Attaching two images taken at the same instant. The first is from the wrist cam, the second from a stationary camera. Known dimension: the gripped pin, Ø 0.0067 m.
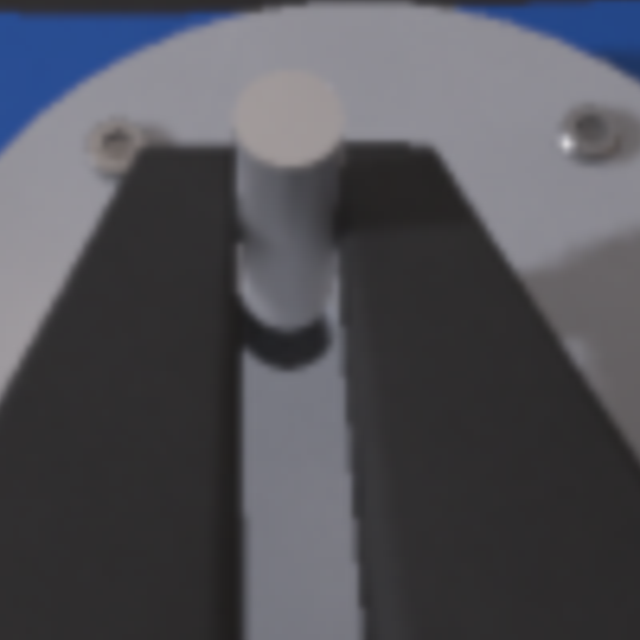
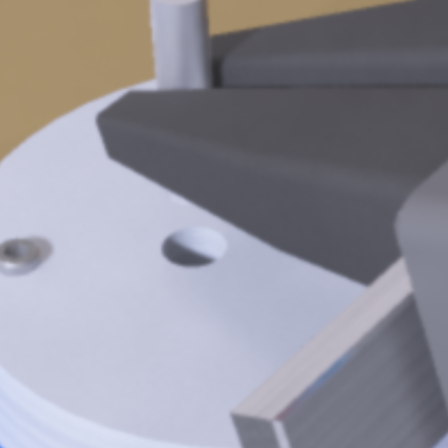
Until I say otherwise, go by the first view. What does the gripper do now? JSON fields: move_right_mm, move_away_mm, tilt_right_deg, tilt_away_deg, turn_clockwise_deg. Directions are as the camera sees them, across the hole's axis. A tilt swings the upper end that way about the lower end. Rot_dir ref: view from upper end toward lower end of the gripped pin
{"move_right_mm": 0.0, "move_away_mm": 0.3, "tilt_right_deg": 0, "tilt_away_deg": 0, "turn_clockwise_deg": 0}

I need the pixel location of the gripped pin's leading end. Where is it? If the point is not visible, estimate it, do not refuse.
(288, 289)

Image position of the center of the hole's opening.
(287, 325)

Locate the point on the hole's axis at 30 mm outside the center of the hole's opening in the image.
(289, 176)

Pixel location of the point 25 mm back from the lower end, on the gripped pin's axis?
(288, 151)

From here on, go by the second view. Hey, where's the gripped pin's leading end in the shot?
(191, 188)

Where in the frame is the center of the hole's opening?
(193, 247)

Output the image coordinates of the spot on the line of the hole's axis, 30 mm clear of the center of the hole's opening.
(181, 51)

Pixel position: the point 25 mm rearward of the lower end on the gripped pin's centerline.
(180, 21)

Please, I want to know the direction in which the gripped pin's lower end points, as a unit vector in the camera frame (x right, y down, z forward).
[-0.06, 0.80, 0.60]

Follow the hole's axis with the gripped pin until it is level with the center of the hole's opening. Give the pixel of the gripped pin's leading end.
(195, 247)

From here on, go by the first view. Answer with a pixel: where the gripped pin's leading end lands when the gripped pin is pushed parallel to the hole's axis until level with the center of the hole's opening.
(287, 328)
